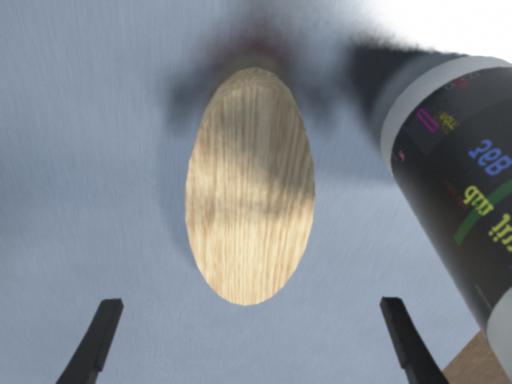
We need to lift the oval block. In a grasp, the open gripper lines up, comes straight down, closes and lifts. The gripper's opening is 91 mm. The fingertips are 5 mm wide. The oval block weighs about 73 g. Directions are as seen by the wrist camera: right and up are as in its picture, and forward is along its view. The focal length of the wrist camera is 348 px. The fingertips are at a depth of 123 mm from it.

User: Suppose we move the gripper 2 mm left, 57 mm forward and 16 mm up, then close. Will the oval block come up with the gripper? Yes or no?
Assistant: Yes

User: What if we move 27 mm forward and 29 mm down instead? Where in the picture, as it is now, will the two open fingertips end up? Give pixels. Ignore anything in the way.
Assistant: [146, 348] and [358, 347]
